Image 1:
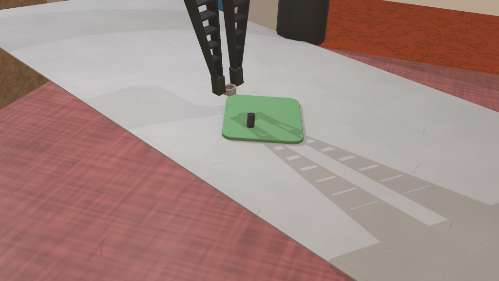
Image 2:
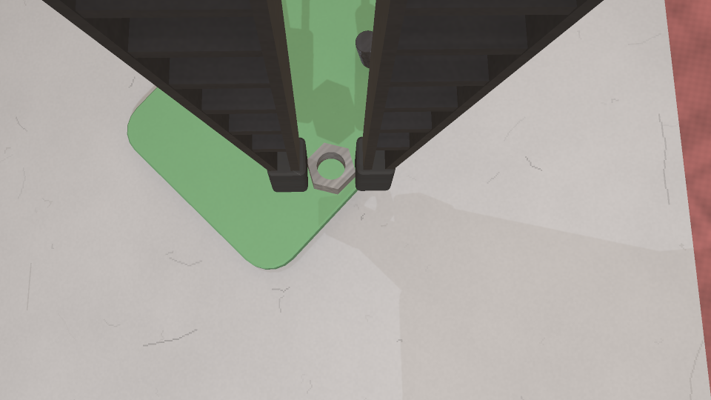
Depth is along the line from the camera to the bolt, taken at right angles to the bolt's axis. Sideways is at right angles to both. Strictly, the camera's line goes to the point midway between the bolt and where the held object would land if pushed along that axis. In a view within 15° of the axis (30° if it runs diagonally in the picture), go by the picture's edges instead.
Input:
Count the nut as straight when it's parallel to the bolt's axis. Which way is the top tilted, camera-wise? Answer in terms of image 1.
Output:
Toward the camera.
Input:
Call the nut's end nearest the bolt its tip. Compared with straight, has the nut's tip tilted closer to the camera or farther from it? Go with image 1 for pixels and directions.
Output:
Farther from the camera.
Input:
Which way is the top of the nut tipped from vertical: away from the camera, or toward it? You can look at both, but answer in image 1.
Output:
toward
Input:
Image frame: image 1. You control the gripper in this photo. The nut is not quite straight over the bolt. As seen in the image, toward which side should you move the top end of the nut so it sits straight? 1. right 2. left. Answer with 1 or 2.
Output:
1
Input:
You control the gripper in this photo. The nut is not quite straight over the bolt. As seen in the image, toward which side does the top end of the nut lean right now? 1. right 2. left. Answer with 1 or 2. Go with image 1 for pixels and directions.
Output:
2
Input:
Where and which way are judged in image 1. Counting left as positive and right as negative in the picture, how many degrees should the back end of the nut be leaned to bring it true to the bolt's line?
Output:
-7.2°
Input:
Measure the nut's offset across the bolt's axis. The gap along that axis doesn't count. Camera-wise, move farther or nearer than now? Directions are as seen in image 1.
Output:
Nearer
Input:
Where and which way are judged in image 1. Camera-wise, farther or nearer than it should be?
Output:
Farther
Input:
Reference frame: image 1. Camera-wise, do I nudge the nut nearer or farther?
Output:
nearer
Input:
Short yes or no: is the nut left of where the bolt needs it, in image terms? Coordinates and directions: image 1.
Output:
Yes
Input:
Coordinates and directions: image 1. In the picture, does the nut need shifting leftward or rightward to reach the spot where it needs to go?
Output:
It needs shifting rightward.
